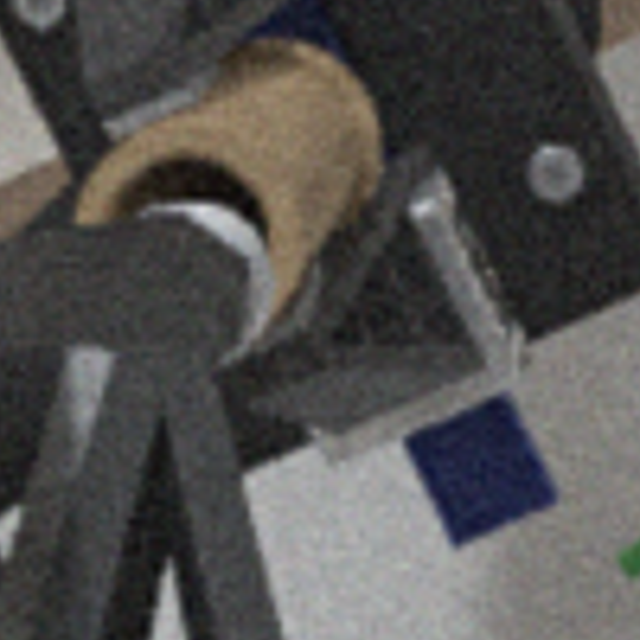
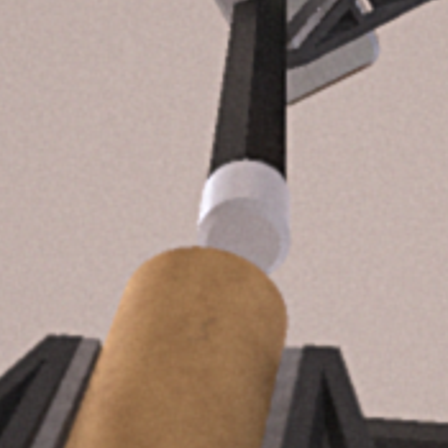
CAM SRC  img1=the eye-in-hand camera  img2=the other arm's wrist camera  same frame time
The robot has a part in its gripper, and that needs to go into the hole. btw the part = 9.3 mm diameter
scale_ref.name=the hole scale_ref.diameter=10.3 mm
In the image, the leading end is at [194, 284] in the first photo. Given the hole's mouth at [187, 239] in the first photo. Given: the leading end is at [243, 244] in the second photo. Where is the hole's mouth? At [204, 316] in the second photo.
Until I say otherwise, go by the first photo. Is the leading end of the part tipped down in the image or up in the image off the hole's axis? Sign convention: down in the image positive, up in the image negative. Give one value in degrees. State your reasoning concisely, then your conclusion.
Leading end at [194, 284]
50 mm back along its center line: [50, 346]
If it were straight, that would be at [22, 491]
The difference has a component of 144.5 px up in the image
At about 24.83 px/mm, that's 144.5 / 24.83 = 5.8 mm
Its rear end leans asin(5.8 / 50) = 7° that way, so its leading end points down in the image
So: 7
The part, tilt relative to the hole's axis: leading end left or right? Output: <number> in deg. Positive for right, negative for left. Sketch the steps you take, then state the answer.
Leading end at [194, 284]
50 mm back along its center line: [50, 346]
If it were straight, that would be at [22, 491]
The difference has a component of 27.8 px right
At about 24.99 px/mm, that's 27.8 / 24.99 = 1.1 mm
Its rear end leans asin(1.1 / 50) = 1° that way, so its leading end points left
So: -1
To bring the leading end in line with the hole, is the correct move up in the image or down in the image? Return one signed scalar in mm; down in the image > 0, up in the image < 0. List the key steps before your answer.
Leading end at [194, 284], hole at [187, 239]
Gap along the axis ≈ 14.8 mm
Pushed straight in, it lands at [227, 245]
Its miss has a component of 4.6 px down in the image
Scale that way ≈ 15.86 px/mm
Offset = 4.6 / 15.86 = 0.3 mm
So: -0.3
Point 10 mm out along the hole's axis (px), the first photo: [164, 265]
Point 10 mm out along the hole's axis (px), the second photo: [221, 253]
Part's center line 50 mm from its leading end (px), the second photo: [256, 69]
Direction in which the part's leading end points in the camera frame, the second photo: [0.02, 0.50, -0.87]
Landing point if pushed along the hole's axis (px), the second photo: [222, 336]
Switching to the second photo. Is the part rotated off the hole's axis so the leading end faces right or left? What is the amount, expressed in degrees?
Right, 4 degrees
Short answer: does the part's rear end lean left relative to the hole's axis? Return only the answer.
Yes
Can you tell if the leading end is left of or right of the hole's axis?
Right
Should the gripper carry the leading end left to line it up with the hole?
Yes
